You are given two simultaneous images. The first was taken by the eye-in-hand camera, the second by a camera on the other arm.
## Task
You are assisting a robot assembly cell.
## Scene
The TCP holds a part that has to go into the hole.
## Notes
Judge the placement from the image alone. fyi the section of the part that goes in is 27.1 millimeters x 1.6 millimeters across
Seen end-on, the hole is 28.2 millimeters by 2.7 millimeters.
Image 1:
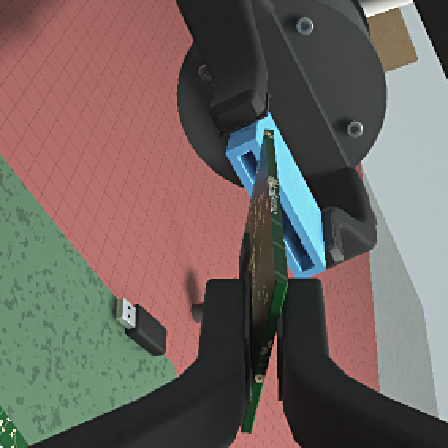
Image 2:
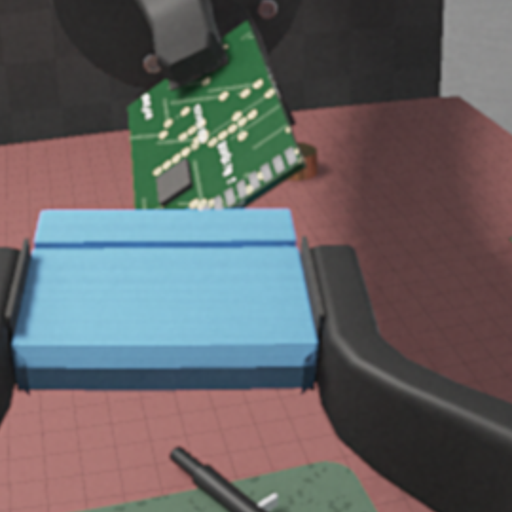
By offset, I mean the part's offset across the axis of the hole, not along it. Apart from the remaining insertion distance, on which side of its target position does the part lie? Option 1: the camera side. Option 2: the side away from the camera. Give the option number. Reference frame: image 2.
2
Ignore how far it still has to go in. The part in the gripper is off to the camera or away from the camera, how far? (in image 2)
Away from the camera, 1 mm.
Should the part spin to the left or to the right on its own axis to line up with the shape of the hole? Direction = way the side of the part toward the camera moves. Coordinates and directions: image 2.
Right
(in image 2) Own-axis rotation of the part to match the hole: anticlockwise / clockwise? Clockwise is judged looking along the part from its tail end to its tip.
Anticlockwise
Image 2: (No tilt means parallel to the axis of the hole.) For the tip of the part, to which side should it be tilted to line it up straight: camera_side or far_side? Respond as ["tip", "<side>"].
["tip", "camera_side"]
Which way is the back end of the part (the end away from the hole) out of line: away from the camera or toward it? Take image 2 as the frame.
Toward it
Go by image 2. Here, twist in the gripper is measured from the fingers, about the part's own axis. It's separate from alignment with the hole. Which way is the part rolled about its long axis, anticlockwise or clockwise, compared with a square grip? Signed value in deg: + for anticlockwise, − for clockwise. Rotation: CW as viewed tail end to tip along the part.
-11.0
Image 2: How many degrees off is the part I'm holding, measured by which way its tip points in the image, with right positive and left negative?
3.7°
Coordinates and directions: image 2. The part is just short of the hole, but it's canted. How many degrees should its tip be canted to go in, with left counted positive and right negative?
+3.7°
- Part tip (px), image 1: (255,194)
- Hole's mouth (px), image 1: (277,213)
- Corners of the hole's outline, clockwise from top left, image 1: (238,156), (251,150), (314,266), (301,271)
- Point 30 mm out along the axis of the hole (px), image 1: (274,295)
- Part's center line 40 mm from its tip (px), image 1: (260,323)
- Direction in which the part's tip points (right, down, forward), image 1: [-0.06, -0.51, 0.86]
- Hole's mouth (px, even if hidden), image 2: (165,231)
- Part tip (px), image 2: (220,219)
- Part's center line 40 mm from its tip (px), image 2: (193,88)
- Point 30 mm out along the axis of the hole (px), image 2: (166,127)
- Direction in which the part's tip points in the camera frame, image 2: [0.07, 0.55, -0.83]
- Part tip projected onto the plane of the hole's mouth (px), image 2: (222,237)
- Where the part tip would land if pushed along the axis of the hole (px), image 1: (256,185)
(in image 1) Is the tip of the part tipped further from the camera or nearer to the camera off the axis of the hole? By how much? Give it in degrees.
Nearer, 2.4°
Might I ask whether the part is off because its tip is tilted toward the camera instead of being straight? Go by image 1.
Yes
